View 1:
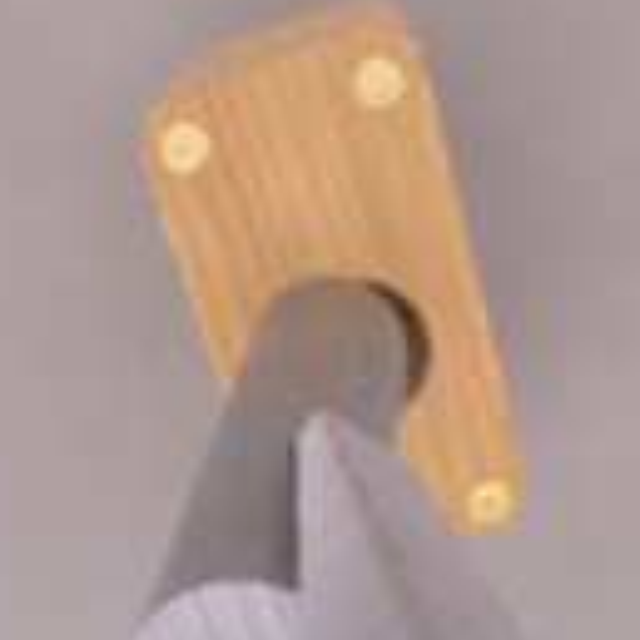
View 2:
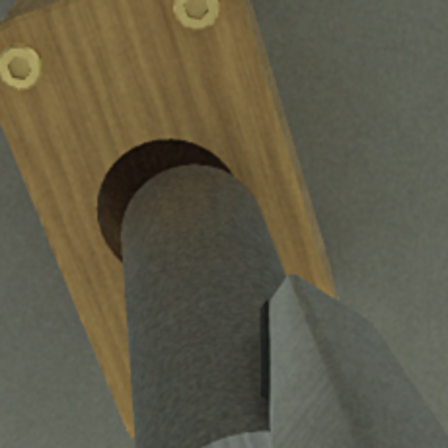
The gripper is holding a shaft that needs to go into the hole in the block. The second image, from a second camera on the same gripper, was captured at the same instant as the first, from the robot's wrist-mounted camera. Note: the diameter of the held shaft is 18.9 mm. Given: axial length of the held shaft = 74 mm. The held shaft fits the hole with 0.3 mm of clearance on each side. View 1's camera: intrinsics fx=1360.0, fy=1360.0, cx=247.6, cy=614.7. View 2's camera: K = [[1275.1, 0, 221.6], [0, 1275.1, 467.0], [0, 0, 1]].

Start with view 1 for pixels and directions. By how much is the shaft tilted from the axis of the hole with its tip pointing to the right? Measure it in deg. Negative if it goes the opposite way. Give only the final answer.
5
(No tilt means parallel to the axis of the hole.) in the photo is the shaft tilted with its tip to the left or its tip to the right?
right
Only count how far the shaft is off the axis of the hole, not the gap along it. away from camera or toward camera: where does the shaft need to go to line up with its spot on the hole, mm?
away from camera, 2.1 mm
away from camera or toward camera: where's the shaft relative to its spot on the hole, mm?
toward camera, 2.1 mm
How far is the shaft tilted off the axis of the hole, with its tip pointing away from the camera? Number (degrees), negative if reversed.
0
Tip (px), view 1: (328, 352)
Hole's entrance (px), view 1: (353, 356)
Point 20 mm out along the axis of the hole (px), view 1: (356, 416)
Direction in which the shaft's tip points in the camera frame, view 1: [0.13, -0.51, 0.85]
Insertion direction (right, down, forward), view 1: [0.05, -0.50, 0.86]
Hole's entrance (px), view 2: (170, 211)
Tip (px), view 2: (193, 236)
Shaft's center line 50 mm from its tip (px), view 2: (230, 403)
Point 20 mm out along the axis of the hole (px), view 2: (165, 265)
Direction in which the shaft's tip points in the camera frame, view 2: [-0.09, -0.48, 0.87]
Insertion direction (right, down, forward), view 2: [-0.01, -0.50, 0.87]
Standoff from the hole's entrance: 4.2 mm
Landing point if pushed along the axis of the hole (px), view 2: (193, 225)
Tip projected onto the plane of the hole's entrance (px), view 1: (328, 341)
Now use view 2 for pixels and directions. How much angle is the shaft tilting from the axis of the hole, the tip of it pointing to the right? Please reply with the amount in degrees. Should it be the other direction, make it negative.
-5
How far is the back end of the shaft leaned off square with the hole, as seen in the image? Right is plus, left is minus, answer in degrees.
5°
